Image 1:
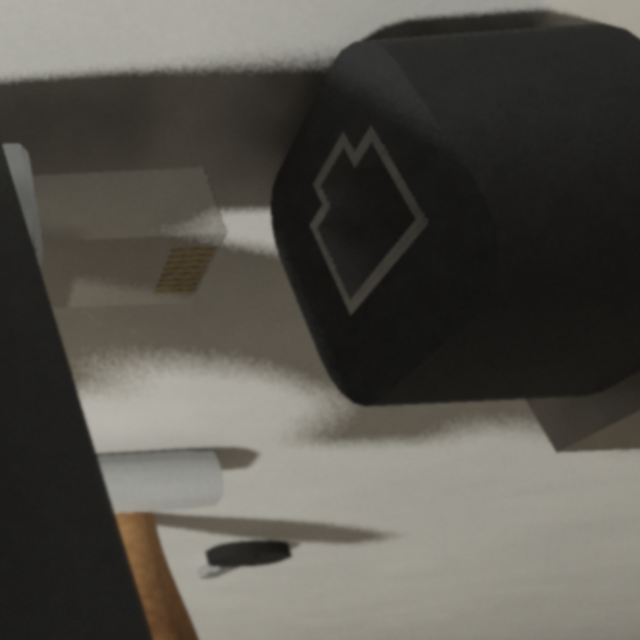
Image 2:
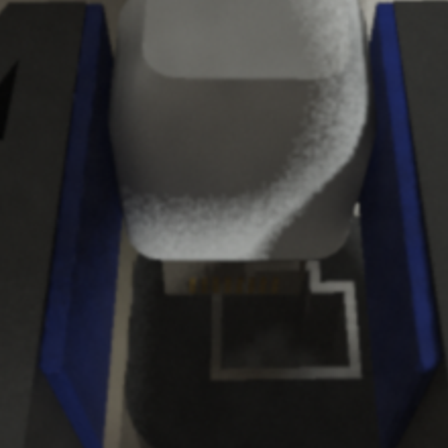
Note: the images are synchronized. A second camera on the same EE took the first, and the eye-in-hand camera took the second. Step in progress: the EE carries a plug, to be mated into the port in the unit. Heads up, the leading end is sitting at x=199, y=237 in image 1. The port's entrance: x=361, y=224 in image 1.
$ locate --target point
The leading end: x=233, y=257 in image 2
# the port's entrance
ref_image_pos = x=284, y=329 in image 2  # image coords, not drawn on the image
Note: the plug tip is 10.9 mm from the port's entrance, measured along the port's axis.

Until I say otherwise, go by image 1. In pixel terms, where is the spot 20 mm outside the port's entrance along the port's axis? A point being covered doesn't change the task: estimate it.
x=107, y=239
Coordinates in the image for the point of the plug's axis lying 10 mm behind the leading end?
x=85, y=242
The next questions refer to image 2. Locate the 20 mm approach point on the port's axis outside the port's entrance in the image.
x=293, y=243
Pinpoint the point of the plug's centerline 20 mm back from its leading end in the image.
x=239, y=147
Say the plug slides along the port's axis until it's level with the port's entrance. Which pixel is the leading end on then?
x=234, y=302
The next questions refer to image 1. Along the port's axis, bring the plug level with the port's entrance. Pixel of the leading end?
x=326, y=229
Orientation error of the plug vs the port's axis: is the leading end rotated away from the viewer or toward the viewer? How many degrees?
1° away
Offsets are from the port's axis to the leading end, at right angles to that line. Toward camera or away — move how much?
5.5 mm toward the camera.
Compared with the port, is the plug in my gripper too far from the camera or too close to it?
It's too far from the camera.
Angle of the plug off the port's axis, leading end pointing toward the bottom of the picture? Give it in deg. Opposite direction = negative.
1
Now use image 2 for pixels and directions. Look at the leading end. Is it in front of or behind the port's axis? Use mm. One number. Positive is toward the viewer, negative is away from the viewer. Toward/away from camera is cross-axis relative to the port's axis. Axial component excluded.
-2.4
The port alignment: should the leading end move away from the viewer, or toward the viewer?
toward
